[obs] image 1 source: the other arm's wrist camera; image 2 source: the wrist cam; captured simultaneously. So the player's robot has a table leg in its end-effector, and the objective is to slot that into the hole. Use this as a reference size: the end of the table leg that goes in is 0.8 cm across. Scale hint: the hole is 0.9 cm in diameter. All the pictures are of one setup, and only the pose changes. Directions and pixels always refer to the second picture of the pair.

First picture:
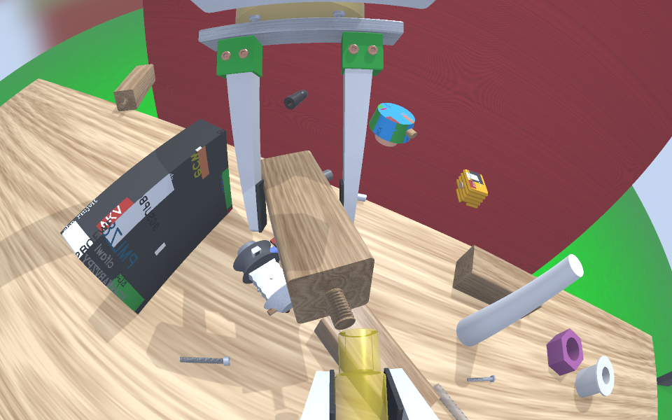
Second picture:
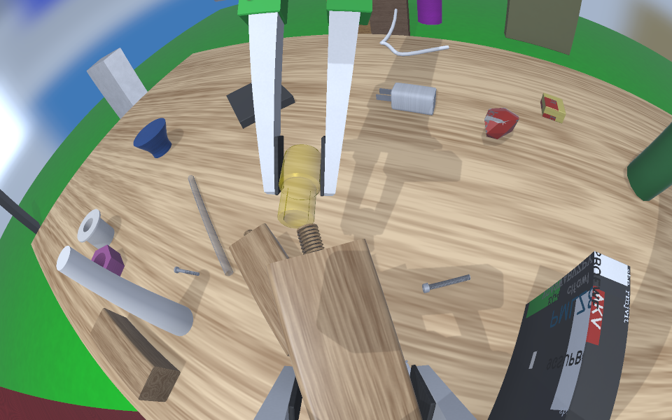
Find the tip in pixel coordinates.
(306, 227)
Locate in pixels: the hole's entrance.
(295, 219)

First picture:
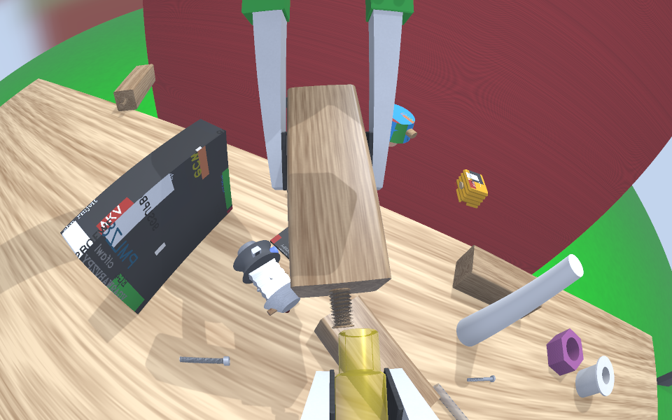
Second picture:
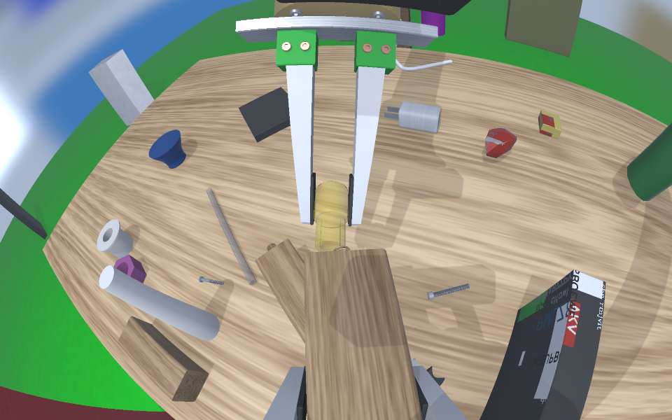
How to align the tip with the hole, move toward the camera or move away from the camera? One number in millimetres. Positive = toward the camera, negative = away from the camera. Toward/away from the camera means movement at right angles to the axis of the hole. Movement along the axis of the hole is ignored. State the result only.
-0.4
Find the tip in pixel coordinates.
(341, 251)
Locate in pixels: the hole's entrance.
(330, 247)
